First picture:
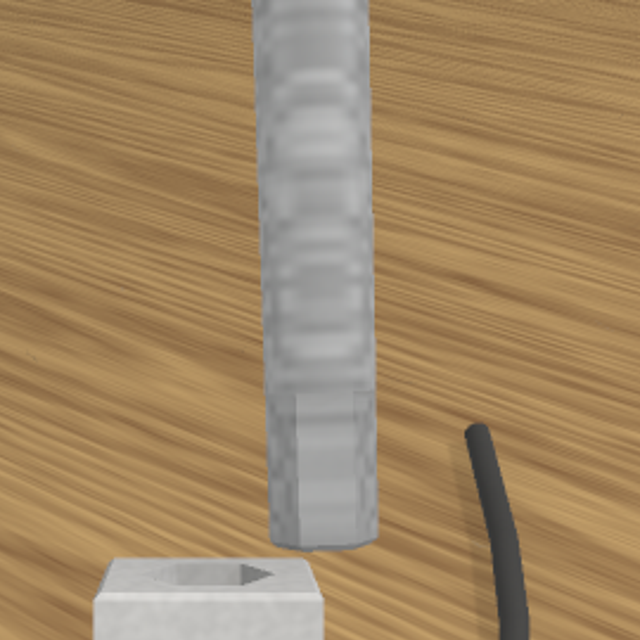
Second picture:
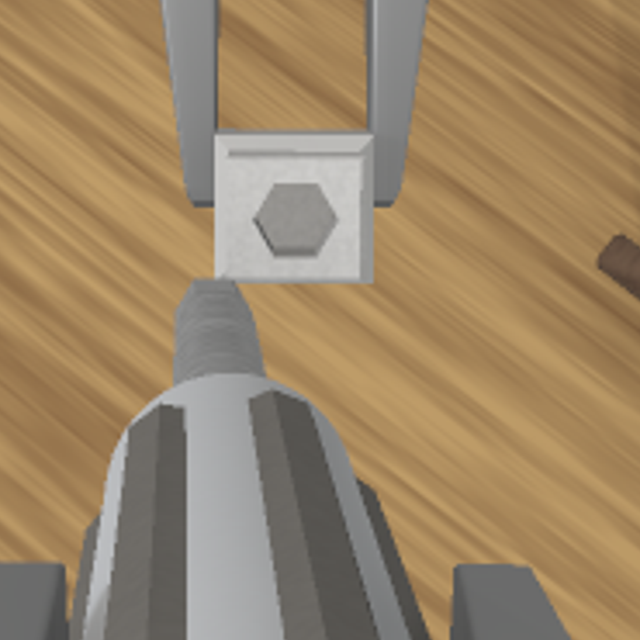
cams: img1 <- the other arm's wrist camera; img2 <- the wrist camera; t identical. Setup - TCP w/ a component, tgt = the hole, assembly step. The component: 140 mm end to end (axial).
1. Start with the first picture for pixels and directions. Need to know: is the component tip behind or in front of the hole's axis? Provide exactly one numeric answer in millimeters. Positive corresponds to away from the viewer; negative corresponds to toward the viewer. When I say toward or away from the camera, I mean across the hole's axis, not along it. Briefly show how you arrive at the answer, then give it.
Tip at (324, 545), hole at (208, 573)
Gap along the axis ≈ 0.3 mm
Pushed straight in, it lands at (324, 549)
Its miss has a component of 24.9 px away from the viewer
Scale that way ≈ 2.83 px/mm
Offset = 24.9 / 2.83 = 8.8 mm
Final answer: 8.8
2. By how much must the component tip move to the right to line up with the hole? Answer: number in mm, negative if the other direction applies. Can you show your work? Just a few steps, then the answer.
Tip at (324, 545), hole at (208, 573)
Gap along the axis ≈ 0.3 mm
Pushed straight in, it lands at (324, 549)
Its miss has a component of 115.1 px to the right
Scale that way ≈ 15.96 px/mm
Offset = 115.1 / 15.96 = 7.2 mm
Final answer: -7.2
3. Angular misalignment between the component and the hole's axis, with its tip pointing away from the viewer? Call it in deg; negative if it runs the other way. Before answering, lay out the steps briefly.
If it were straight, the component would be seen about 80° from end-on
It's seen about 82° from end-on
Its rear end leans 82 - 80 = 2° away from the viewer, so its tip points toward the viewer
Final answer: -2
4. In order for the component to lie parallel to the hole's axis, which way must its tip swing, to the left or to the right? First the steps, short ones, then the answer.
Tip at (324, 545)
20 mm back along its center line: (316, 231)
If it were straight, that would be at (329, 230)
The difference has a component of 13.6 px to the left
At about 15.93 px/mm, that's 13.6 / 15.93 = 0.9 mm
Its rear end leans asin(0.9 / 20) = 3° that way, so its tip points to the right
Final answer: left
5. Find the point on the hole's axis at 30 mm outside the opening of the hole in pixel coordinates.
(208, 37)
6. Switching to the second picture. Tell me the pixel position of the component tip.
(213, 310)
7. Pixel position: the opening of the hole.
(295, 220)
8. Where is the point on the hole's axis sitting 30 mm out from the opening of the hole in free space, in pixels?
(302, 256)
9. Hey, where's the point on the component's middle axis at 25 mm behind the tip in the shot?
(218, 363)
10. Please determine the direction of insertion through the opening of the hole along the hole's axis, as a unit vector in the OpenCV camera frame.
[0.00, -0.07, 1.00]
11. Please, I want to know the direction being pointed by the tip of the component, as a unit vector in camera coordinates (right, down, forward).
[-0.04, -0.10, 0.99]
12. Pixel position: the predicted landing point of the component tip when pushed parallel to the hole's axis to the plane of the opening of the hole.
(213, 310)
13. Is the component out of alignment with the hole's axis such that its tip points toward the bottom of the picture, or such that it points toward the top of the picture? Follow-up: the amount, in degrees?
up, 2°
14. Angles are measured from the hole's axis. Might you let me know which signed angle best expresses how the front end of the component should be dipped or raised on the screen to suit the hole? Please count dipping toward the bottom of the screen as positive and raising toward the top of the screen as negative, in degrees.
+2°
